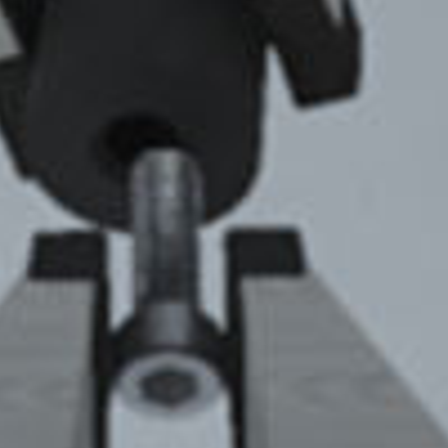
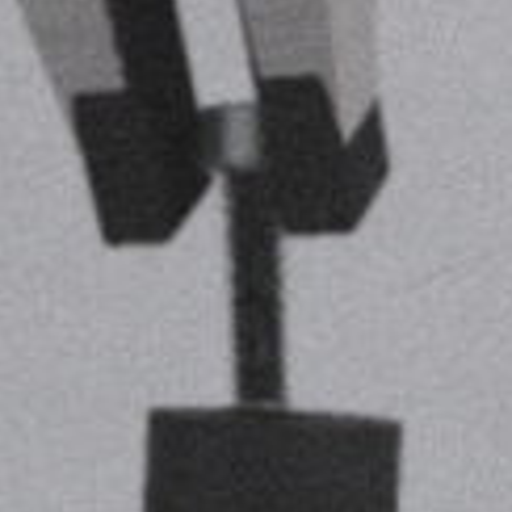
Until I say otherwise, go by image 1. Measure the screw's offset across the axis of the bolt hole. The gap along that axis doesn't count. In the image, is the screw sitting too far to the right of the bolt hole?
Yes
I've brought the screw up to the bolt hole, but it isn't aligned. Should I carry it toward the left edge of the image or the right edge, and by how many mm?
The left edge, 2.2 mm
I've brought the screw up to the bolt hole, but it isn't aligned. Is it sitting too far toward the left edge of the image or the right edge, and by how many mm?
The right edge, 2.2 mm
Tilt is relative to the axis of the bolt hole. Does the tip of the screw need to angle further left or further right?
Further right
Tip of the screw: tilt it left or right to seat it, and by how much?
Right by 5°
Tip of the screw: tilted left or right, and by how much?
Left by 5°
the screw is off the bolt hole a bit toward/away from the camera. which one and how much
away, 1.8 mm
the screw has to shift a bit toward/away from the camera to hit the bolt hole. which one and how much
toward, 1.8 mm
